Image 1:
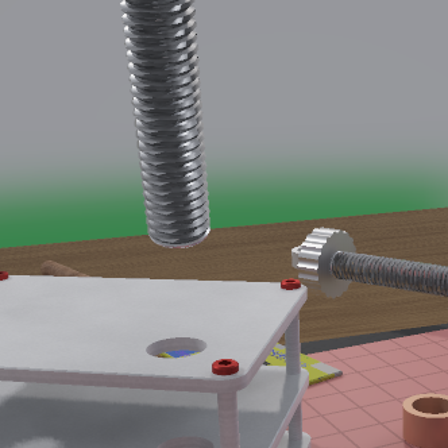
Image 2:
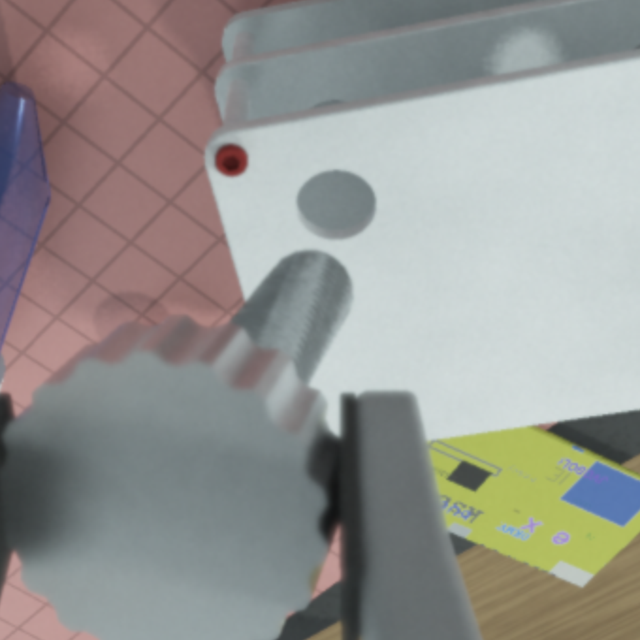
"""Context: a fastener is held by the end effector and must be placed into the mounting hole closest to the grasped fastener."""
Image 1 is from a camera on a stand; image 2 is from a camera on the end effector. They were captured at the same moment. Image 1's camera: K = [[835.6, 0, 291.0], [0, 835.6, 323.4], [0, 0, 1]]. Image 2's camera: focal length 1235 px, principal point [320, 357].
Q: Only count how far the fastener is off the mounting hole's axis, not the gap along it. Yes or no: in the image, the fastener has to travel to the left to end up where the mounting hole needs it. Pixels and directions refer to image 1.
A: Yes
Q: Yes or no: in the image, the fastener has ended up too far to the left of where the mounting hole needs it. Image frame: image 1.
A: No
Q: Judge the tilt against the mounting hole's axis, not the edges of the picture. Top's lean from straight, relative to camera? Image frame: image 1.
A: 21.5° toward the camera.
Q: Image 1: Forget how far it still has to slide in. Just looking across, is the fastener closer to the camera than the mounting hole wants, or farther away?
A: closer
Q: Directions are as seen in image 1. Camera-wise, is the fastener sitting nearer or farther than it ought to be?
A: nearer
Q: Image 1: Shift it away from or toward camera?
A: Away
